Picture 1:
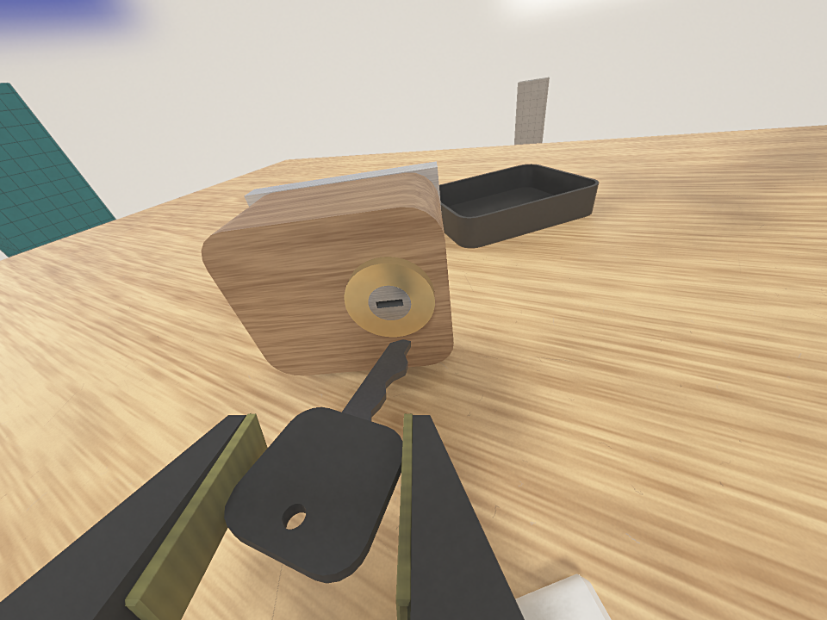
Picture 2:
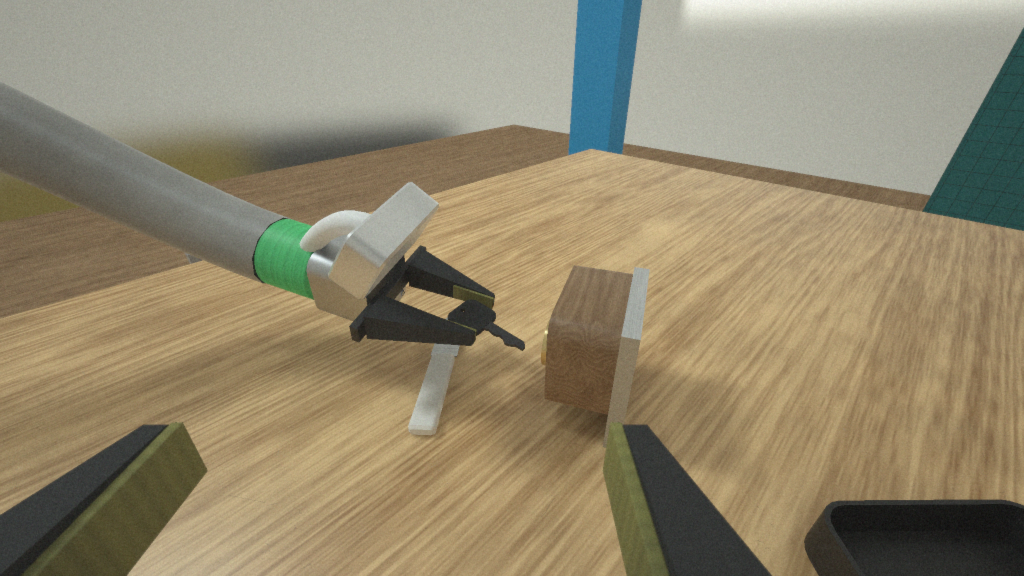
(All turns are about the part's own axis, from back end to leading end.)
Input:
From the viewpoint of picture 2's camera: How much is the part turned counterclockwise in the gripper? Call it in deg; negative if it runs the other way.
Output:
0
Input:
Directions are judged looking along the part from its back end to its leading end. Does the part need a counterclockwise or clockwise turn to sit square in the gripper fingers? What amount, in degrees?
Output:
0°
